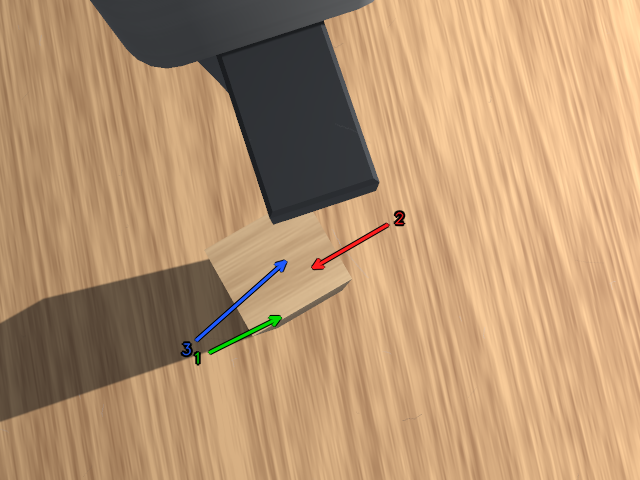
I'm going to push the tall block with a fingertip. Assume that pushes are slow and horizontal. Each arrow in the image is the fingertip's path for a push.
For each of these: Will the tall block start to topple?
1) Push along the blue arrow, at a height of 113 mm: Yes.
